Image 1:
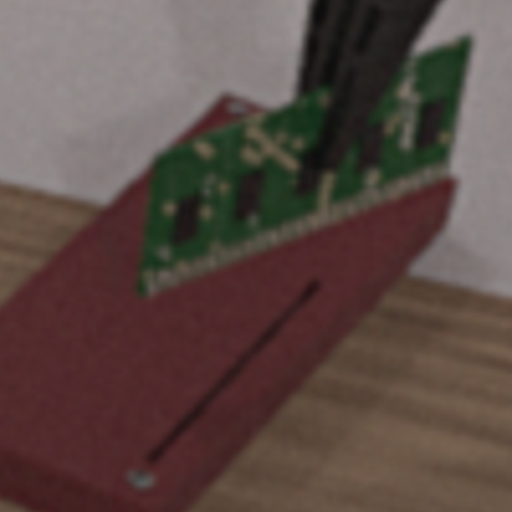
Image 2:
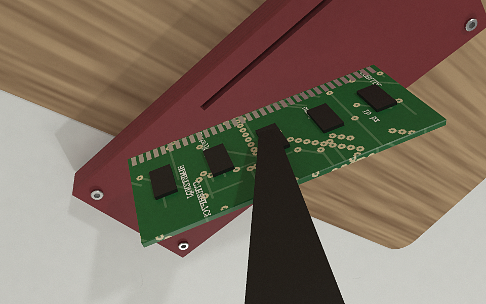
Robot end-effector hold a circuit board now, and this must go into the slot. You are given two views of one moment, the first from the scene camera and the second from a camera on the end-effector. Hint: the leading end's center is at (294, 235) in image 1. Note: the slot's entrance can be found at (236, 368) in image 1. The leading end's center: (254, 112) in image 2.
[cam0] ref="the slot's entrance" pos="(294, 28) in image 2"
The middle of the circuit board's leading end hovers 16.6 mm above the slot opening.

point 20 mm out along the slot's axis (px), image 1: (257, 277)
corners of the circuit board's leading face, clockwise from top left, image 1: (142, 292), (435, 175), (441, 179), (147, 296)
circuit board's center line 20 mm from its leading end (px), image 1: (308, 144)
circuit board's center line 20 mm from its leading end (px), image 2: (281, 154)
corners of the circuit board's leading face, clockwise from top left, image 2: (132, 156), (368, 65), (368, 70), (135, 161)
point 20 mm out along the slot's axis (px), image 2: (320, 57)
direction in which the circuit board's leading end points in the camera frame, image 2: [-0.30, -0.56, 0.77]
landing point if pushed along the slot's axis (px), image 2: (241, 84)
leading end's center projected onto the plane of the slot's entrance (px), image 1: (276, 309)
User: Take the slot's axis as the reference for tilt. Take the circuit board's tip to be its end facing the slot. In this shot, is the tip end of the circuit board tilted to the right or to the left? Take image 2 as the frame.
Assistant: It's tilted to the left.
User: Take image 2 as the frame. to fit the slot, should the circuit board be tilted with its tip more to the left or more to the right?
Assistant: right
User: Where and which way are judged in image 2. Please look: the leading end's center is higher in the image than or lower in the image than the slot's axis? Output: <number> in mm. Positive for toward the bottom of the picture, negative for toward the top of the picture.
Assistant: 15.8
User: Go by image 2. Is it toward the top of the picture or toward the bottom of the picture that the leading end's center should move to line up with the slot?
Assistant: up
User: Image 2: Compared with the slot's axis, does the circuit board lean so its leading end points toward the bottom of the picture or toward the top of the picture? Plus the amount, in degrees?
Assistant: 1° down
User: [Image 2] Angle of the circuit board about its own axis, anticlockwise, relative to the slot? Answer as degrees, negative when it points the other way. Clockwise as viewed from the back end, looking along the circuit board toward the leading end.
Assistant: -26
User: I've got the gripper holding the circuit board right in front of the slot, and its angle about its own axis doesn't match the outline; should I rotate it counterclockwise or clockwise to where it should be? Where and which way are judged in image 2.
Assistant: Rotate it 26° counterclockwise.
